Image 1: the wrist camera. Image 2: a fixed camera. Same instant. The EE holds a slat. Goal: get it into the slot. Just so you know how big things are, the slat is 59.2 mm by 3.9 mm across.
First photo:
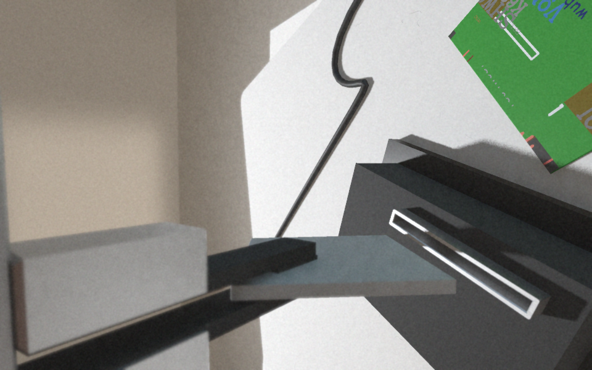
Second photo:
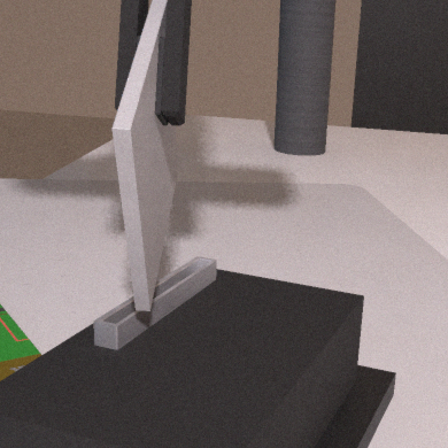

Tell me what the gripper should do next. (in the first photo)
Tilt the slat's tail end 10 degrees toward the bottom of the picture and 25 degrees toward the viewer, pivoting on its leading end. Turn it 20 degrees clockwise, as seen from its tail end. Shift the slat 1.6 mm toward the bottom of the picture and 1.8 mm toward the viewer. Then guide it straight in.
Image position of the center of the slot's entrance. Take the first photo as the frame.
(448, 254)
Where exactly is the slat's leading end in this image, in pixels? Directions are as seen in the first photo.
(412, 257)
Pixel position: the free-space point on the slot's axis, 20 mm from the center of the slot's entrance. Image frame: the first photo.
(412, 261)
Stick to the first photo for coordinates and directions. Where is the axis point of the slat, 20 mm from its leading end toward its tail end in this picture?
(357, 258)
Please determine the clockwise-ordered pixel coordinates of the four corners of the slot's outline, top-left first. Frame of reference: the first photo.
(395, 213), (532, 301), (526, 312), (392, 222)
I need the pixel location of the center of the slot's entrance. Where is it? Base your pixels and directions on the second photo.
(162, 286)
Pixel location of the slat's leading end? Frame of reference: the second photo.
(158, 234)
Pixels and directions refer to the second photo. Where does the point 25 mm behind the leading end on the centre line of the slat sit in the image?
(153, 169)
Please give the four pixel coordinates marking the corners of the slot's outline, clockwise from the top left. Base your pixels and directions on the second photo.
(101, 320), (199, 258), (210, 260), (115, 323)
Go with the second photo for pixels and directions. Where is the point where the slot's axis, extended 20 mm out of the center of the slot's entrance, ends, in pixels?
(162, 224)
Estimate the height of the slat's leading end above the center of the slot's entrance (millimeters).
17.4
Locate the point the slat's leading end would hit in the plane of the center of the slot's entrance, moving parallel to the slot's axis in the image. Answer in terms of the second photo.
(158, 289)
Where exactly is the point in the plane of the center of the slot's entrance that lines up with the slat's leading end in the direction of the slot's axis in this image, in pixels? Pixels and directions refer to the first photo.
(443, 250)
